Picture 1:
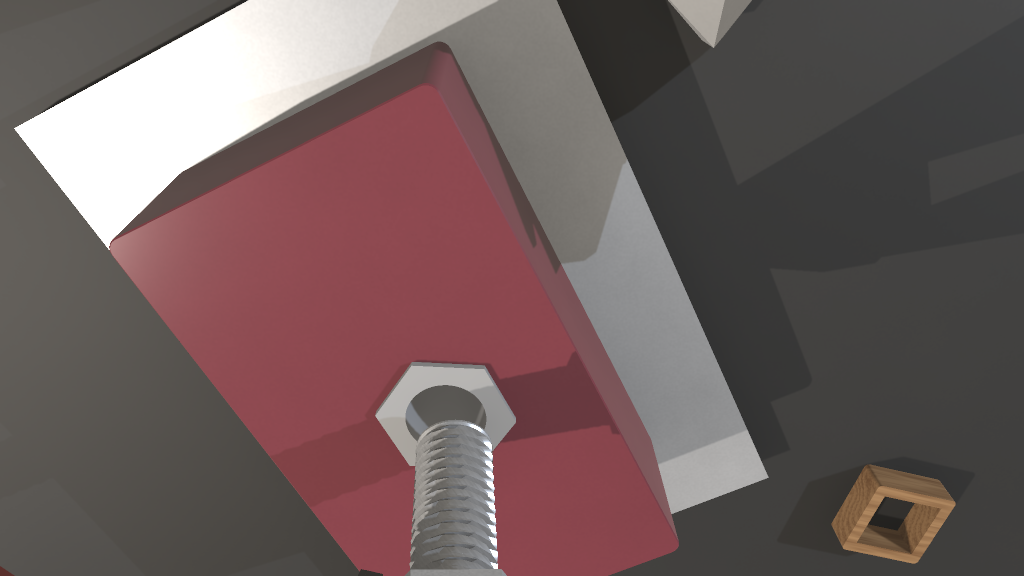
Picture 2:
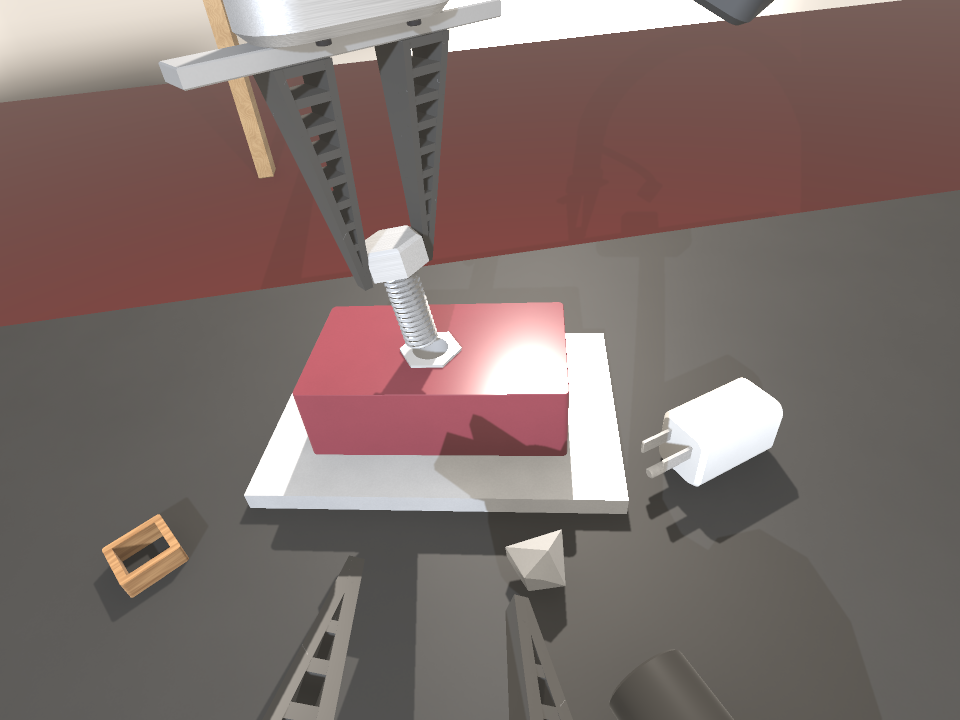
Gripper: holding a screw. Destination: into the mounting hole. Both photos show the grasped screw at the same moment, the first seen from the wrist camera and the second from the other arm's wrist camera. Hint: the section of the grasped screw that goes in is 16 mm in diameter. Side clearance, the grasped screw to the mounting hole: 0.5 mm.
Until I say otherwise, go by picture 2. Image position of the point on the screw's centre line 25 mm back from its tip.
(406, 293)
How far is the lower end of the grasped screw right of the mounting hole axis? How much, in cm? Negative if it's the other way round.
-0.3
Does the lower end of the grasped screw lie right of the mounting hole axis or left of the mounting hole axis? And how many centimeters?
Left, 0.3 cm
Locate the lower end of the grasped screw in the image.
(422, 339)
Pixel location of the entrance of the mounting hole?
(430, 348)
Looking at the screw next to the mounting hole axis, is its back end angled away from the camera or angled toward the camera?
Away
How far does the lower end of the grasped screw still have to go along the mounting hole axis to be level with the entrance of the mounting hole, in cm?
0.6 cm
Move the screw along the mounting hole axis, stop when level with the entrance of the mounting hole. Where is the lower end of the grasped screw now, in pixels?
(423, 348)
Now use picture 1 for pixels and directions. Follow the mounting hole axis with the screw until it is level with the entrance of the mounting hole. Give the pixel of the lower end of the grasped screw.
(455, 428)
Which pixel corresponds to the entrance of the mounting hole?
(445, 419)
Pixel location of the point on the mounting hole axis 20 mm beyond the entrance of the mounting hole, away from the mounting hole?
(440, 482)
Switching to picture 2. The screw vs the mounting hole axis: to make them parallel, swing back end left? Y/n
No
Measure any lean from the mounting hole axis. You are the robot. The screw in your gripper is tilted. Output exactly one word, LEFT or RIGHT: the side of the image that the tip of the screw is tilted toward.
RIGHT
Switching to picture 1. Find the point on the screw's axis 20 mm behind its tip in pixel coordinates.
(454, 524)
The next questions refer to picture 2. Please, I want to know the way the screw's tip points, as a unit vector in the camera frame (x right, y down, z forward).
[0.22, 0.79, 0.58]
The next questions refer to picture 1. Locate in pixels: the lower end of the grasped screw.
(454, 445)
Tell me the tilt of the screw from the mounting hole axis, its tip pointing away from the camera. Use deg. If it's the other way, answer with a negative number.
-9
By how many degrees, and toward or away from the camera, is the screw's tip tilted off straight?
9 degrees, toward the camera.
